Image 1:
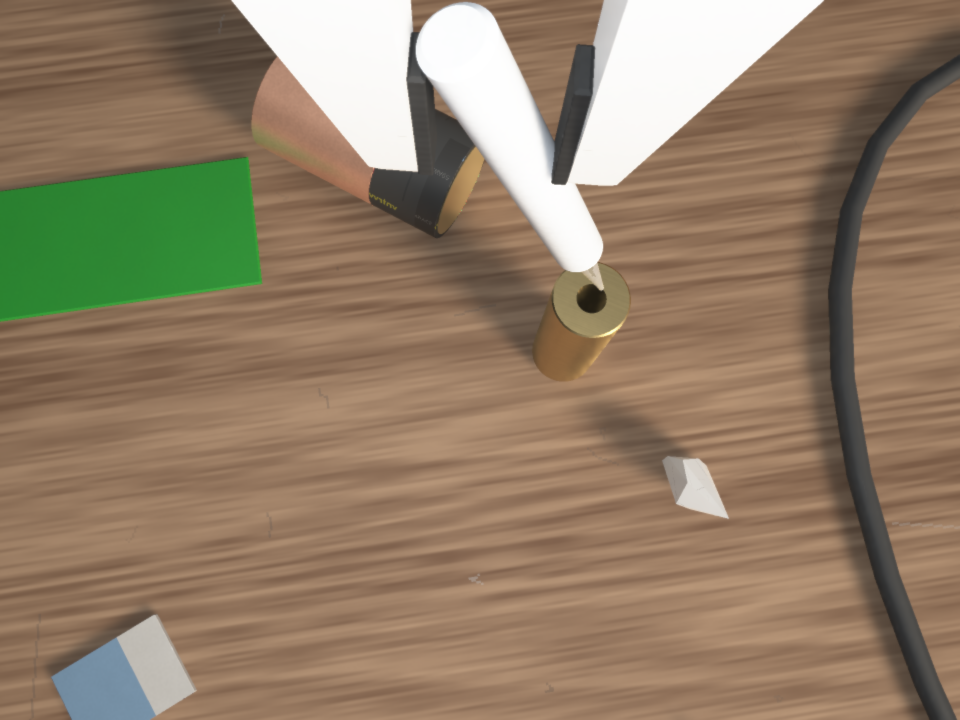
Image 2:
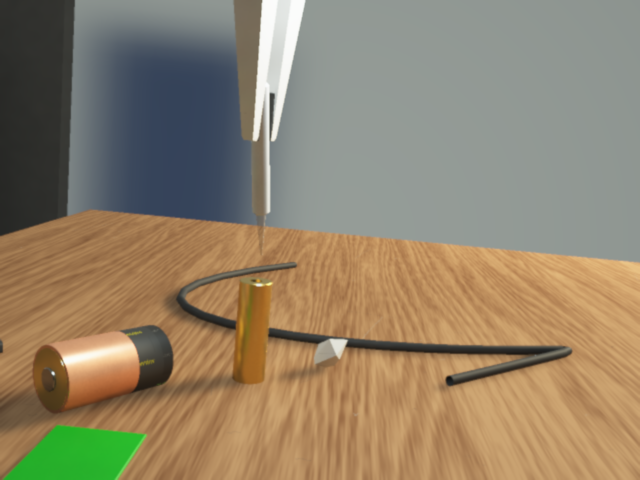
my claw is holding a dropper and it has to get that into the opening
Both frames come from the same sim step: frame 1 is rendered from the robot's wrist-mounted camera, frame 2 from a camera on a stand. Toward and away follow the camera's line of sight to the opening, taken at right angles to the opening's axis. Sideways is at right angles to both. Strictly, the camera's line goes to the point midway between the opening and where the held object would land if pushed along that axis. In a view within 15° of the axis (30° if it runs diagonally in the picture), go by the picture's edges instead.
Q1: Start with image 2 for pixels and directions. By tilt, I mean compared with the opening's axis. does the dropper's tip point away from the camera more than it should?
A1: yes
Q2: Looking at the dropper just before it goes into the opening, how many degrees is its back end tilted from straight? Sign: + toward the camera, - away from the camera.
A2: +18°
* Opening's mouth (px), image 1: (591, 298)
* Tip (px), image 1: (601, 287)
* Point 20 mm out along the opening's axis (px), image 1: (605, 272)
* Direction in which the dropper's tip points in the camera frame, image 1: [0.30, 0.18, 0.94]
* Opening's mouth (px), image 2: (256, 280)
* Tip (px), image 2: (261, 255)
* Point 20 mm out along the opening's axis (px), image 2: (258, 245)
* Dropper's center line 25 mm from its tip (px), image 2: (260, 214)
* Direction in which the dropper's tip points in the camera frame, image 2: [-0.03, 0.89, 0.45]
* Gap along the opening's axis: 14.9 mm
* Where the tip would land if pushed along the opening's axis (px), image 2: (259, 281)
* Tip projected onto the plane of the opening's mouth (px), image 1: (590, 306)
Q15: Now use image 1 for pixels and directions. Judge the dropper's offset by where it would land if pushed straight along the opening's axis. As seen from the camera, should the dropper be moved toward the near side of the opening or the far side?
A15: far
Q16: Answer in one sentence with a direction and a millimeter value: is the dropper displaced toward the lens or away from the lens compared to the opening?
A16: It is displaced 1.7 mm toward the lens.
